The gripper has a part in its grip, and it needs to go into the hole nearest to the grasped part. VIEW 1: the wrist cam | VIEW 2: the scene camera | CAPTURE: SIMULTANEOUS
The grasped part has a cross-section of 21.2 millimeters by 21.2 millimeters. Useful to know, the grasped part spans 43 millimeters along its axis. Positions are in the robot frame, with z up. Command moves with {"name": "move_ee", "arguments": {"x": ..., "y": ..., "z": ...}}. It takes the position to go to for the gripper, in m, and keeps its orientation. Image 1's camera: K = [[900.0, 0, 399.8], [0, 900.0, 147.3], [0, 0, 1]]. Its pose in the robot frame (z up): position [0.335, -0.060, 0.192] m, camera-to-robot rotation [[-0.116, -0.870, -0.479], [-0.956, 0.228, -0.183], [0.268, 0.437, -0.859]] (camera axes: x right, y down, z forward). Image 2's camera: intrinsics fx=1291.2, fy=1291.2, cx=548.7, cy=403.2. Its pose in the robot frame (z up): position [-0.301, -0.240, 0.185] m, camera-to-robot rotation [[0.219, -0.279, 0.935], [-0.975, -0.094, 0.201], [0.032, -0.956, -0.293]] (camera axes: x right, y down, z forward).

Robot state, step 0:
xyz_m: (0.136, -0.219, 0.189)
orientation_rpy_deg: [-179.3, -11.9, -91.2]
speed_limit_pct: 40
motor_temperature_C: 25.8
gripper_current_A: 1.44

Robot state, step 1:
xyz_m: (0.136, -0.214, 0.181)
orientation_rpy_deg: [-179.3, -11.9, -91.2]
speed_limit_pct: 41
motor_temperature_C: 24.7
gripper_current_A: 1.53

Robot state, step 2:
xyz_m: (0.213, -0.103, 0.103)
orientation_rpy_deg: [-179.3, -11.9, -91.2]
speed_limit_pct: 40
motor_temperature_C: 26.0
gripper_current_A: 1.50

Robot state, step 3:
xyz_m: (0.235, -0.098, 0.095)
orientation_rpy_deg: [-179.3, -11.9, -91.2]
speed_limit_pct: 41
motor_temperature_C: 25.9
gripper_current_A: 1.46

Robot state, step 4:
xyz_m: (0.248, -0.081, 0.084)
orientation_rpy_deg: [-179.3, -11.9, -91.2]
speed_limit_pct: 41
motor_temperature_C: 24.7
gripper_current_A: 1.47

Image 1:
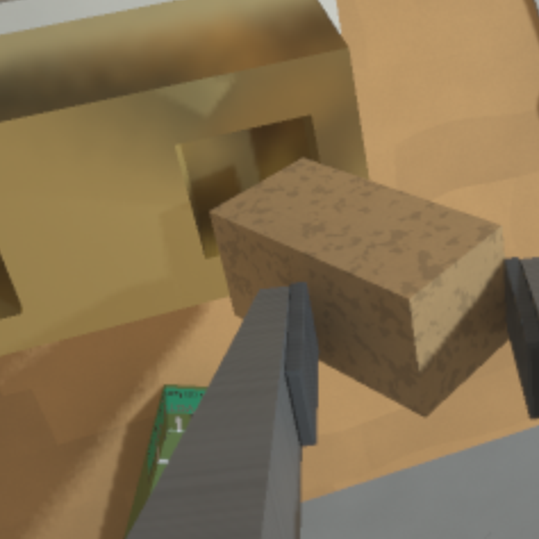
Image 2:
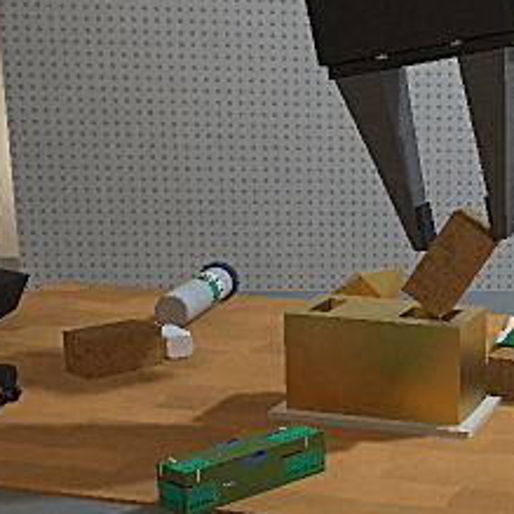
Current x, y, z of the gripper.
(0.248, -0.081, 0.084)
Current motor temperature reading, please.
24.7 C
